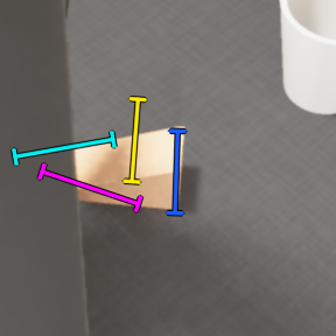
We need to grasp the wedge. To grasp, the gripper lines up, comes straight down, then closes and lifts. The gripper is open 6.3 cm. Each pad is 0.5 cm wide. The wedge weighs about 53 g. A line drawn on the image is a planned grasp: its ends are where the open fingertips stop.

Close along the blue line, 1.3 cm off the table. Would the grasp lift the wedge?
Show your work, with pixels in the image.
Open fingertips: [175, 213] and [177, 131]
Way in: clear.
The fingers overlap it by 2.6 cm from their tips.
Width at the pads: 3.3 cm
Once gripped, the pads press on it head-on.
Weight: about 53 g
Center of mass: [132, 170], 2.8 cm horizontally from the middle of where it's gripped
The pads can hold that.
Answer: Yes.
